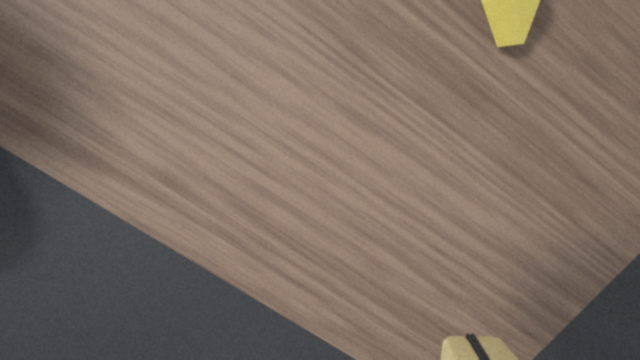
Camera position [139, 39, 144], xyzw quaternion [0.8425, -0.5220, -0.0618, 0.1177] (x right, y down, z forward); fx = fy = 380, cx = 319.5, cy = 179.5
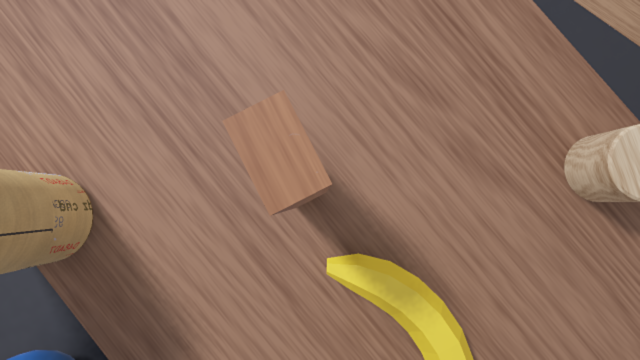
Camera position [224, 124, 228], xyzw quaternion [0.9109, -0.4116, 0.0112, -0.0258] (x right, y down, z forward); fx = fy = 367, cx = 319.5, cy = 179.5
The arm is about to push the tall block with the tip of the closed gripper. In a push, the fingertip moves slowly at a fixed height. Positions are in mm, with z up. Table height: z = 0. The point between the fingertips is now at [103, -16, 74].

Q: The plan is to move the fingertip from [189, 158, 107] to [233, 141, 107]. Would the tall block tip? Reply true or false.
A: true
